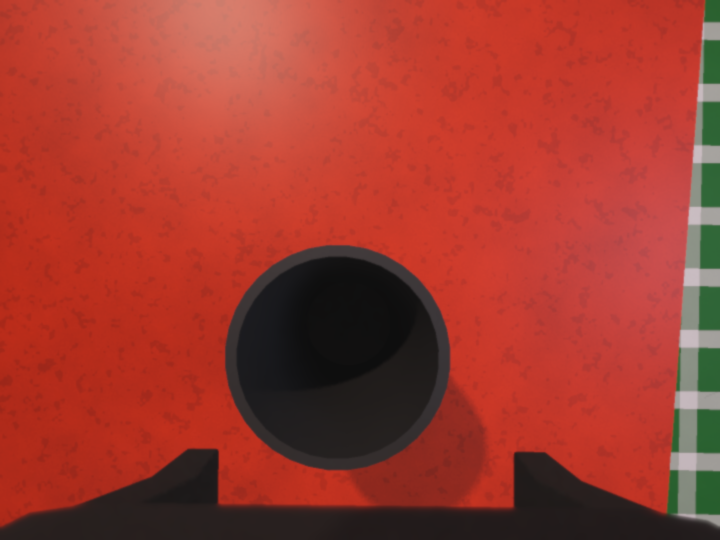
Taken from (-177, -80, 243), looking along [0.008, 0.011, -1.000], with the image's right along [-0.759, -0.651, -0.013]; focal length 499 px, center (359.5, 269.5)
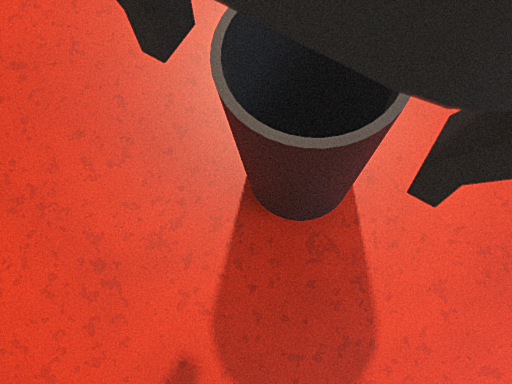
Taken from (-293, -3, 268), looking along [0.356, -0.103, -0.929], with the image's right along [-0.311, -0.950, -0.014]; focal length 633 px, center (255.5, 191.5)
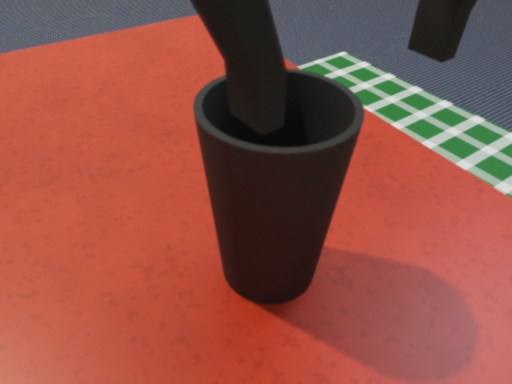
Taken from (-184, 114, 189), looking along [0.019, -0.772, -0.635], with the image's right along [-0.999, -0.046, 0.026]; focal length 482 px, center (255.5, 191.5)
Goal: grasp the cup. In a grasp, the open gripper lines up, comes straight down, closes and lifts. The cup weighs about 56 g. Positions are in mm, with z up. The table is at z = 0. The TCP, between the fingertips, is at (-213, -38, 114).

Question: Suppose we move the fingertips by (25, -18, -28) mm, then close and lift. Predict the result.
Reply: It's held firmly, and lifts cleanly.

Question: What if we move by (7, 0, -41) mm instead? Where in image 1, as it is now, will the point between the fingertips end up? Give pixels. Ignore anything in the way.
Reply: (349, 416)

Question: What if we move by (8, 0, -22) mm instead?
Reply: (346, 433)

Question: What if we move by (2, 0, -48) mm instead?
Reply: (362, 420)

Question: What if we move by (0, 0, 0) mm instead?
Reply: (366, 480)

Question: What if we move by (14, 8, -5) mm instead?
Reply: (305, 459)

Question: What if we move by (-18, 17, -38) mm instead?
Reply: (373, 506)
